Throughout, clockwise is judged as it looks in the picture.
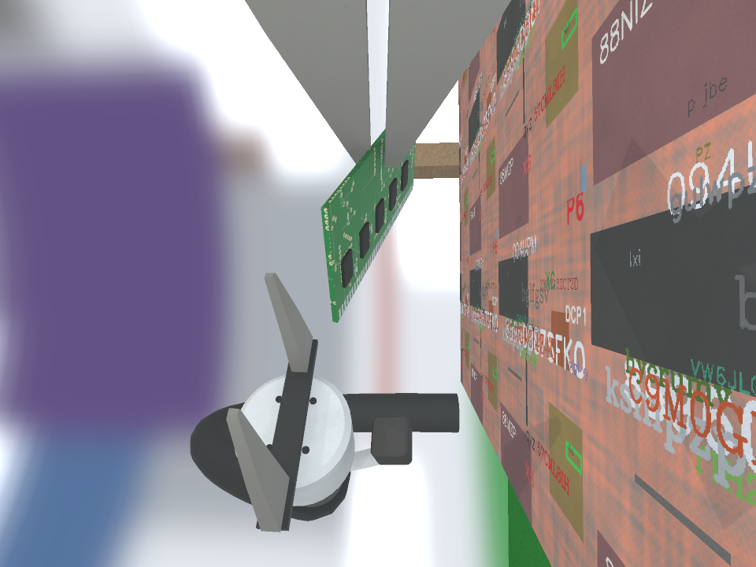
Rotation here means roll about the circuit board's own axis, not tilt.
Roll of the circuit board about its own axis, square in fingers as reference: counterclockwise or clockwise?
Clockwise
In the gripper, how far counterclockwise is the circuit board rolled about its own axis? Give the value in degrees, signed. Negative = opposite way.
-19.3
